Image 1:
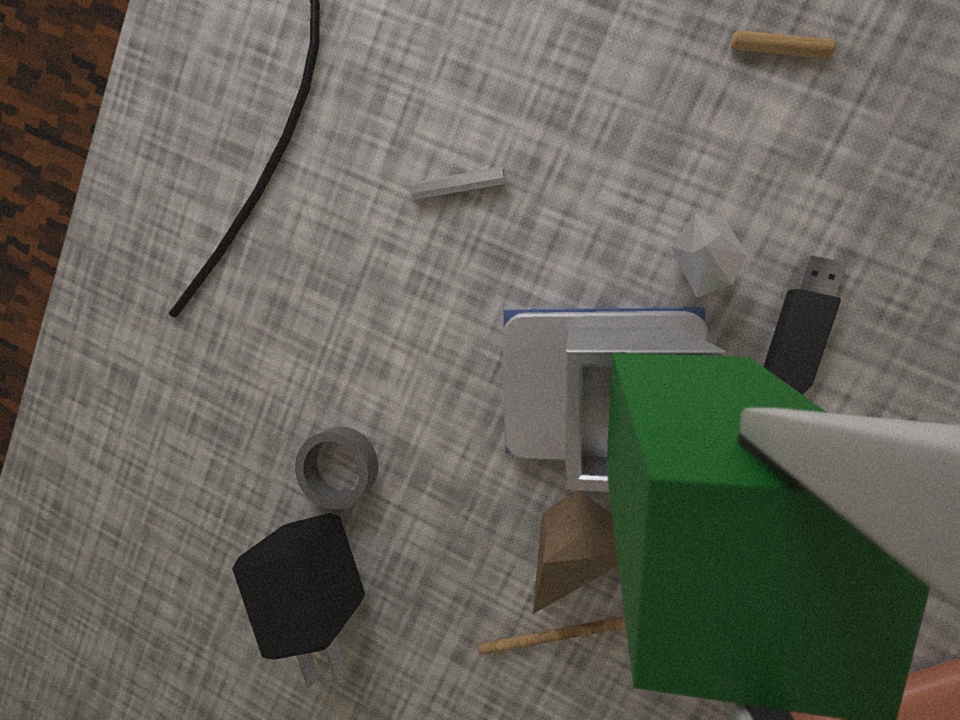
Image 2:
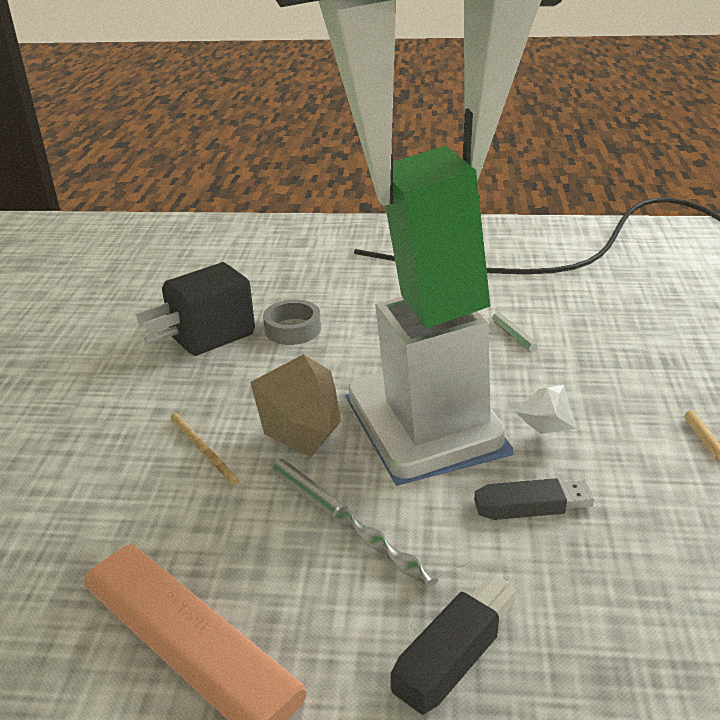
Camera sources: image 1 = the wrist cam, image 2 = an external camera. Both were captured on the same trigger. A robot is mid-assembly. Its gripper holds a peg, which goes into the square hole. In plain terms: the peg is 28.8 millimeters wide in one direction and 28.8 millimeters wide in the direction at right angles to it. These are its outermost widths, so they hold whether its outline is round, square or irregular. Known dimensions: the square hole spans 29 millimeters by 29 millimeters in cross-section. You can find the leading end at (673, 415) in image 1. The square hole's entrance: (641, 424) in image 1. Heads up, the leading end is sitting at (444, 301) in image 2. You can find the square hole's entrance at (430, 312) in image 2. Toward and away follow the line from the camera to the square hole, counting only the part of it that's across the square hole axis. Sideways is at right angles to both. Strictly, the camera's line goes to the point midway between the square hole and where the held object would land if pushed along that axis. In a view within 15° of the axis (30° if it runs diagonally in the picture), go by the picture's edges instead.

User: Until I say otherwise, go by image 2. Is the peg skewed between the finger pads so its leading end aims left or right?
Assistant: right

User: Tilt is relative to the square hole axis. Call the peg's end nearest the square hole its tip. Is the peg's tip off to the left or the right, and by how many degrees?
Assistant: The right, 4°

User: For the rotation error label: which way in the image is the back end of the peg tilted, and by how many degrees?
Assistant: Left, 4°

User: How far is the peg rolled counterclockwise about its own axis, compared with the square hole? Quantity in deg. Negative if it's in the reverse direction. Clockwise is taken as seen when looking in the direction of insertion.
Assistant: -1

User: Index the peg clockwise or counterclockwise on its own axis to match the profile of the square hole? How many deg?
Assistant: counterclockwise, 1 deg

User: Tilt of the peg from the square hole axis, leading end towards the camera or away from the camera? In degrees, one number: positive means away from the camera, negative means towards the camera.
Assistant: 1

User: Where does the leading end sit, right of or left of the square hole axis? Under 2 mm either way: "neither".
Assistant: right

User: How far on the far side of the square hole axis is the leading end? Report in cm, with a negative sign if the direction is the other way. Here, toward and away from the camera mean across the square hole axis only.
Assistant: -0.39
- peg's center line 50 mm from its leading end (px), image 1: (743, 547)
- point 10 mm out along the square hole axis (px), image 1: (647, 437)
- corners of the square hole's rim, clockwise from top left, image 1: (582, 366), (706, 367), (700, 482), (581, 476)
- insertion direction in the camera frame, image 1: [0.18, -0.17, 0.97]
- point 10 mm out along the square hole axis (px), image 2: (428, 292)
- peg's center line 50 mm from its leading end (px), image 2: (429, 193)
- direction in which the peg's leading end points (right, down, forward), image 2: [0.18, 0.79, 0.59]
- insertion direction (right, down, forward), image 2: [0.11, 0.81, 0.57]
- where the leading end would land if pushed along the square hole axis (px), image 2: (445, 316)
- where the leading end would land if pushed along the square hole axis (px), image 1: (667, 407)
